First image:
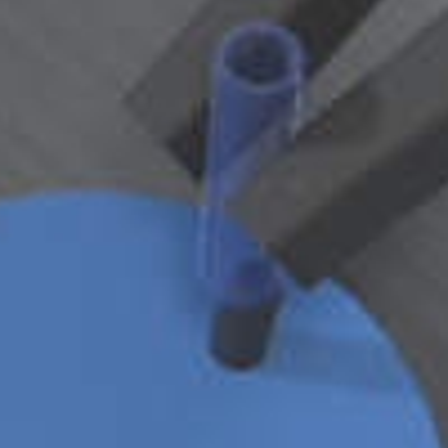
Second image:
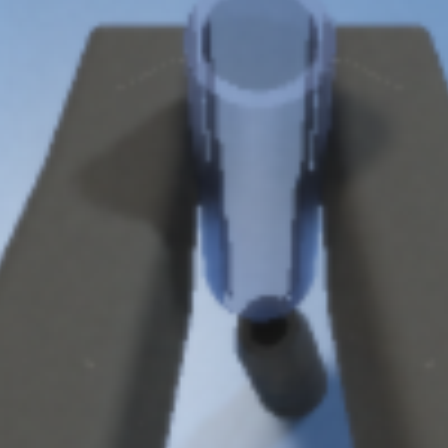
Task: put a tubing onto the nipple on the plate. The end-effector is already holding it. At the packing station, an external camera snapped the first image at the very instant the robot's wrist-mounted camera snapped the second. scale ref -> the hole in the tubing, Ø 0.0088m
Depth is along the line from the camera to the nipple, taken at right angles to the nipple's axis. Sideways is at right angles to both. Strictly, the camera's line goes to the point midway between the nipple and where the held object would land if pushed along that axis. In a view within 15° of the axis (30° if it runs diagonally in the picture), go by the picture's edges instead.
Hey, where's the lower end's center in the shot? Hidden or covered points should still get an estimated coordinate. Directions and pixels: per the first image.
(239, 272)

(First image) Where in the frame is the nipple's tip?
(257, 277)

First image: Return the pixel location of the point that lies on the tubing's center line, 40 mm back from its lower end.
(255, 97)

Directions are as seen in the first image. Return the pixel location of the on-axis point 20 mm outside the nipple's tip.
(279, 207)

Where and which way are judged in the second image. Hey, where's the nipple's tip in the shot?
(267, 326)

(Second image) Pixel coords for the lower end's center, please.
(259, 265)

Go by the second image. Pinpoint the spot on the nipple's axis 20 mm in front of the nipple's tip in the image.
(239, 258)

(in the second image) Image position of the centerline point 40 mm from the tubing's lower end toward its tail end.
(259, 88)

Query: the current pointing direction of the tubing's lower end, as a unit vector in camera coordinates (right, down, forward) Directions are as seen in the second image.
[0.00, 0.56, 0.83]

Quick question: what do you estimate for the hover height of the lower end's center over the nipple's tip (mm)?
6.1 mm

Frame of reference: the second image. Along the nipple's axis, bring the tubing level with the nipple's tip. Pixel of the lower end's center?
(267, 285)

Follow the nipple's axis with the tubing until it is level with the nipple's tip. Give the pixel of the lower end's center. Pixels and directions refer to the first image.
(233, 293)

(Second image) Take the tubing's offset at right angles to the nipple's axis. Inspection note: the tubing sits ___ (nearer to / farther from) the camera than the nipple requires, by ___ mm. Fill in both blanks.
Farther from, 4.0 mm

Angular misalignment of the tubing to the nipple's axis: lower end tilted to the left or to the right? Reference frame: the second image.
left

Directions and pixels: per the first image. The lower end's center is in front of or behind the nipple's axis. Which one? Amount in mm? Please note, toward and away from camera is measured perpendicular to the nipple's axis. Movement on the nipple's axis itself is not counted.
in front, 3.5 mm

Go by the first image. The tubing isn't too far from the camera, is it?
No, it isn't.
